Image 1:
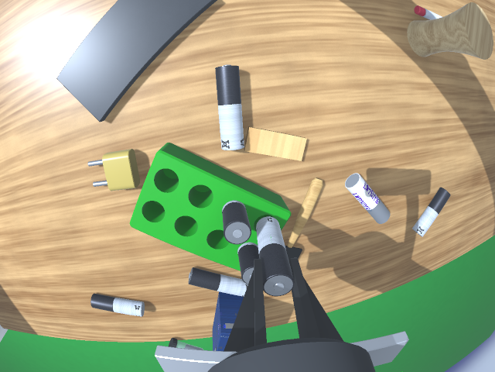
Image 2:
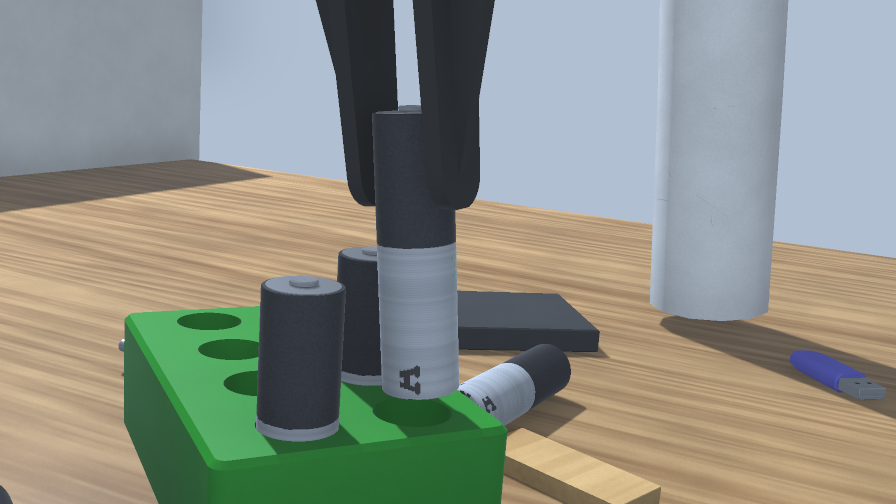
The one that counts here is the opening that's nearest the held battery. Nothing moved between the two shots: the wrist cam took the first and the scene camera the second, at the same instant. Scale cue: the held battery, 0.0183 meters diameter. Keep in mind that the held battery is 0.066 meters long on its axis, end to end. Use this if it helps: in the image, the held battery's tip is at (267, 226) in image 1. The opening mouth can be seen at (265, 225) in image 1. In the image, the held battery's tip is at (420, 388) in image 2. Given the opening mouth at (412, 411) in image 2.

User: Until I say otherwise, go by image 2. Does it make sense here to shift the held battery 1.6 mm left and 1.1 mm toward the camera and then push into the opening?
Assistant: No. Swing the held battery's tail end 5° right, pivoting on its tip. Then make that move, and push it straight in.
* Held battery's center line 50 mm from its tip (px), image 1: (275, 269)
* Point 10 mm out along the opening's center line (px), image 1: (267, 231)
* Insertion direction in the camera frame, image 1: [-0.12, -0.34, 0.93]
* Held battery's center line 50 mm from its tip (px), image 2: (414, 177)
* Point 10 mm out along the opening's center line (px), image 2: (414, 371)
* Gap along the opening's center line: 5.6 mm
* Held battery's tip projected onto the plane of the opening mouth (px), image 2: (419, 410)
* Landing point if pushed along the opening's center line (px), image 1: (266, 223)
